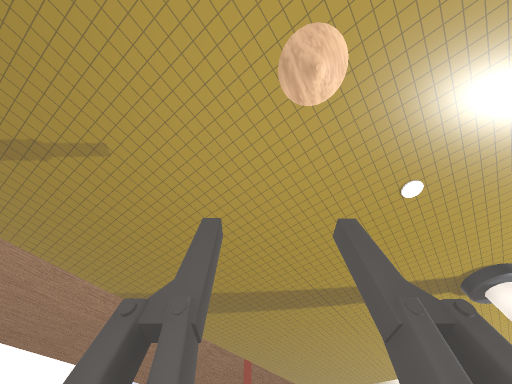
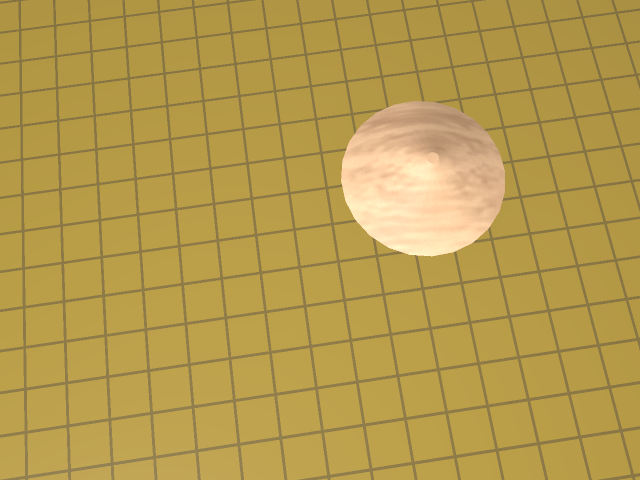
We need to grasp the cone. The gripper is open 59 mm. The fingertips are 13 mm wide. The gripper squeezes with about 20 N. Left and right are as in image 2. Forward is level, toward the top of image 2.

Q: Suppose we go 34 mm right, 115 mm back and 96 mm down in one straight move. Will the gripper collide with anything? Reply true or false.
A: false
